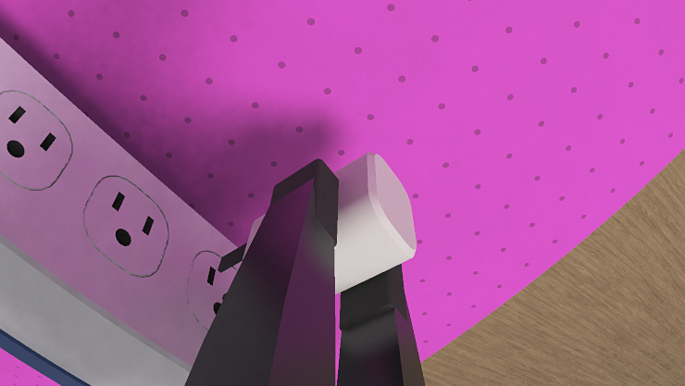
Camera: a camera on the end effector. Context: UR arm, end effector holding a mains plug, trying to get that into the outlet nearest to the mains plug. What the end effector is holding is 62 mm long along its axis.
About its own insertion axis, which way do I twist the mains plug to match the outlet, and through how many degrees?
Counterclockwise, through 5 degrees.
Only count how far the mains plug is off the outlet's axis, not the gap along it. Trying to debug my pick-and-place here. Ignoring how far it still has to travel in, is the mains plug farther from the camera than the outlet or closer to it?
Closer
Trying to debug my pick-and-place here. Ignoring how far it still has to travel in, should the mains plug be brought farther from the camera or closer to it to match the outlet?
Farther
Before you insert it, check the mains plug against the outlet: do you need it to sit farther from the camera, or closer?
Farther
